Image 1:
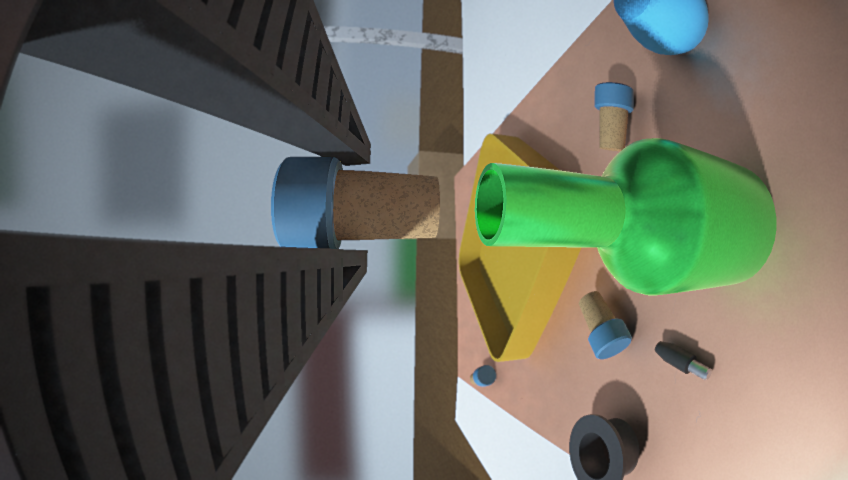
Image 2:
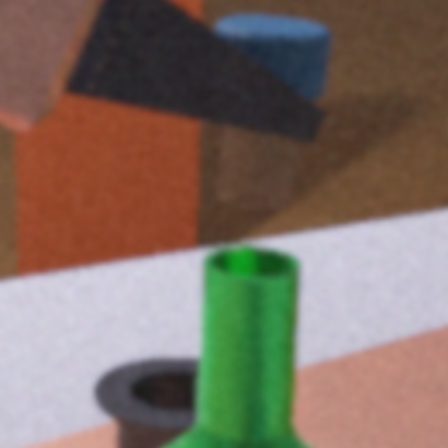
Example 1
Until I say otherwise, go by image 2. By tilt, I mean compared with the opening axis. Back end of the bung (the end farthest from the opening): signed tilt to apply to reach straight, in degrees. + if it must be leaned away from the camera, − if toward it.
-3°

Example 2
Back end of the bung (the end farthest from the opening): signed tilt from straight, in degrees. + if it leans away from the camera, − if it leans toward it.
3°

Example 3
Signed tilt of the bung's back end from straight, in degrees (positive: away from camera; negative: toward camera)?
+3°

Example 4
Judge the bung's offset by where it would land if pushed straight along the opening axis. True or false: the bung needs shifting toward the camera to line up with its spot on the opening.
True

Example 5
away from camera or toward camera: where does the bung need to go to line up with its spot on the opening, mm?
toward camera, 1 mm

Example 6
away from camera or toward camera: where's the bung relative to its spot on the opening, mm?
away from camera, 1 mm

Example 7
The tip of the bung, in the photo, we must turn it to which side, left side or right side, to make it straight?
right

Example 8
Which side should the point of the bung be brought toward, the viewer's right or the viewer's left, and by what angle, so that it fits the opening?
The viewer's right, 5°
